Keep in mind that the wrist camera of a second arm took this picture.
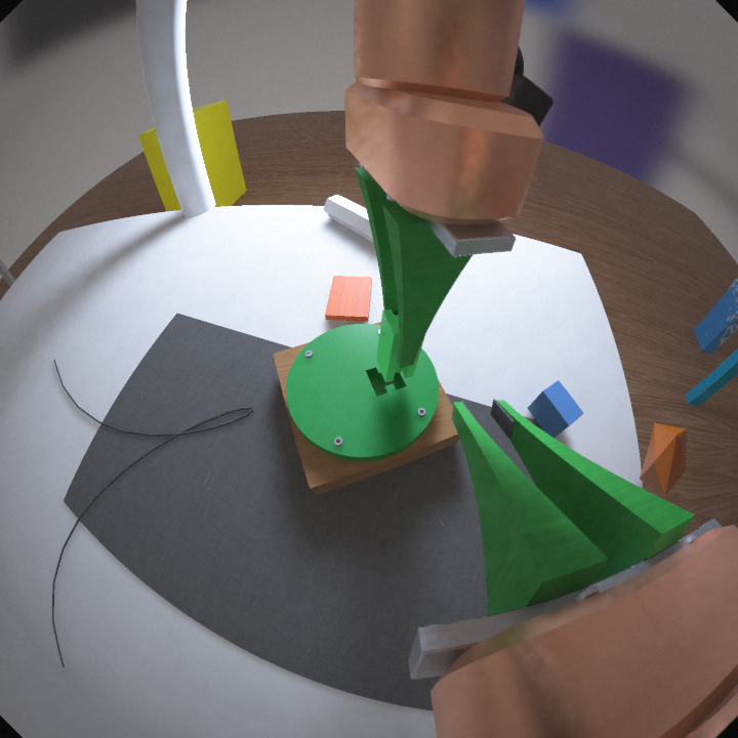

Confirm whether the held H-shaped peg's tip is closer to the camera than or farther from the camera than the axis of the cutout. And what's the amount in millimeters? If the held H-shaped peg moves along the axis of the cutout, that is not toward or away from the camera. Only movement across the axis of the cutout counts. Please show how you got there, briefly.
Leading end at (394, 368), cutout at (385, 378)
Gap along the axis ≈ 11.4 mm
Pushed straight in, it lands at (393, 376)
Its miss has a component of 2.3 px farther from the camera
Scale that way ≈ 1.2 px/mm
Offset = 2.3 / 1.2 = 1.9 mm
Answer: Farther, 1.9 mm
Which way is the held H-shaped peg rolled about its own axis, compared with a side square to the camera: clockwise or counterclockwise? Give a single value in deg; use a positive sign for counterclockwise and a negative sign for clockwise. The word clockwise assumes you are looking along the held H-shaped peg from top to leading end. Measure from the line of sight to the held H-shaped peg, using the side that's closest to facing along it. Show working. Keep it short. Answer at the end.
Across its leading end, its midline runs from (381, 370) to (407, 365)
Square to the camera, that would run from (380, 365) to (407, 370)
So it's rolled about 29° counterclockwise
Answer: 29
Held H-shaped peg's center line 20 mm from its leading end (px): (398, 349)
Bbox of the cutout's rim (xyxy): [366, 362, 405, 394]
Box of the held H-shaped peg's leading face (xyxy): [378, 355, 411, 381]
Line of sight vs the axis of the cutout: 31°
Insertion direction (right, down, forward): [0.00, 0.54, 0.84]
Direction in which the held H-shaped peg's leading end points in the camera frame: [-0.06, 0.58, 0.82]
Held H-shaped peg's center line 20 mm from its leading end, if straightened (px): (396, 350)
